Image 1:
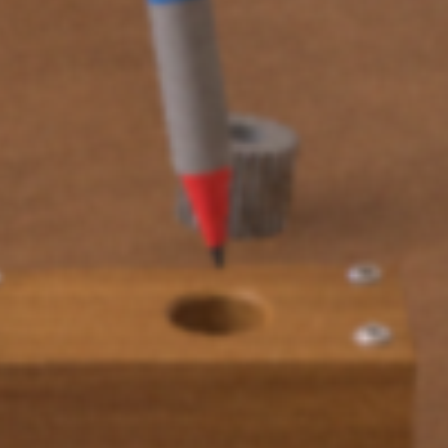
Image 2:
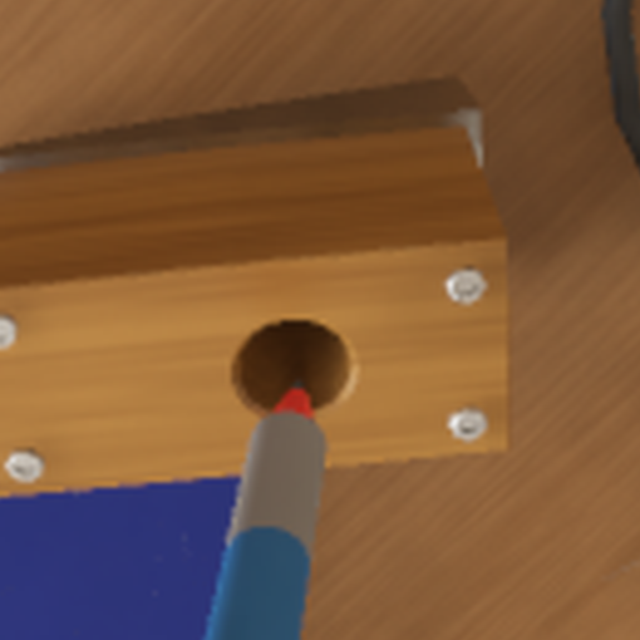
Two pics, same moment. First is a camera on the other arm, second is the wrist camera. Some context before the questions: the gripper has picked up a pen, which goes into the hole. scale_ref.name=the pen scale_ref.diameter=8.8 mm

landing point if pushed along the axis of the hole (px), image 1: [220, 305]
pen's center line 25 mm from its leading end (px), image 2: [281, 485]
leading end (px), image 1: [220, 268]
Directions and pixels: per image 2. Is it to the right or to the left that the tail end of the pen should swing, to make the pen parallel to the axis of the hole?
right
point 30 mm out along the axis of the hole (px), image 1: [216, 121]
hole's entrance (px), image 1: [218, 311]
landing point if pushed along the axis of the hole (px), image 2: [296, 357]
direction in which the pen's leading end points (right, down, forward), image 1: [0.19, 0.93, 0.31]
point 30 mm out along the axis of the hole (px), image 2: [310, 515]
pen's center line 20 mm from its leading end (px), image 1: [200, 138]
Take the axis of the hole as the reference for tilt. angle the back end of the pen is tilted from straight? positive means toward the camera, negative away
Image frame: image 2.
+7°
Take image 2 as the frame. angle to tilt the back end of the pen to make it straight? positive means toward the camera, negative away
-7°
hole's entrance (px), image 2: [295, 371]
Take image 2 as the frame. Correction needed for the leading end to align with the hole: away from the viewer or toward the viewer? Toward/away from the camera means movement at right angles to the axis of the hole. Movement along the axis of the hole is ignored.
away
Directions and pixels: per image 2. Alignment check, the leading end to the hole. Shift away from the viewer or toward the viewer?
away
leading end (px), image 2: [299, 383]
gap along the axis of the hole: 6.1 mm
